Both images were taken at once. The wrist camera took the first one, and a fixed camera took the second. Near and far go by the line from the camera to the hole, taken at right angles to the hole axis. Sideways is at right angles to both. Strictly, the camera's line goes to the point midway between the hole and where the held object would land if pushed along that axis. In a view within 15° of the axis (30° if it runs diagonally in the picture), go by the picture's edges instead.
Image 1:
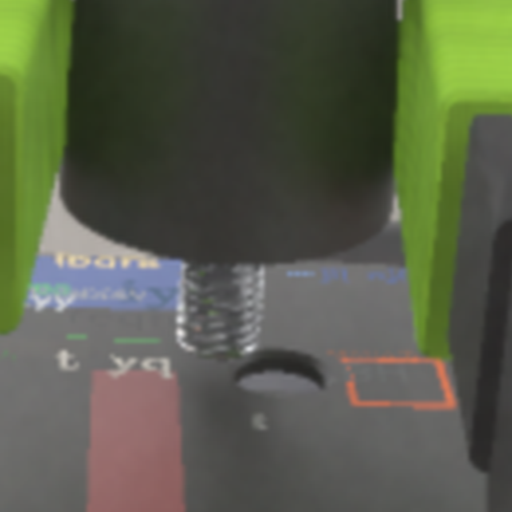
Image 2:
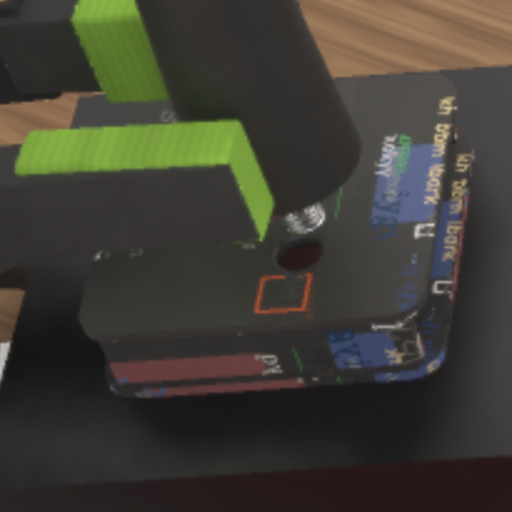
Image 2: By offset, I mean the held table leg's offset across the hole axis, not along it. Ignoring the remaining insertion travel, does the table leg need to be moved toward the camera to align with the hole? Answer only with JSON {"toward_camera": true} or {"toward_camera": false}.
{"toward_camera": true}
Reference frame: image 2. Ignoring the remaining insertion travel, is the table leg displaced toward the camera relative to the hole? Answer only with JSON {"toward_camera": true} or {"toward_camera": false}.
{"toward_camera": false}
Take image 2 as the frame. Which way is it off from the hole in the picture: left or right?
Right
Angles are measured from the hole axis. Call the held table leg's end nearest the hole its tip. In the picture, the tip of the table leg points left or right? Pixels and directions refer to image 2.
right
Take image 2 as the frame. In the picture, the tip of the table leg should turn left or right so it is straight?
left
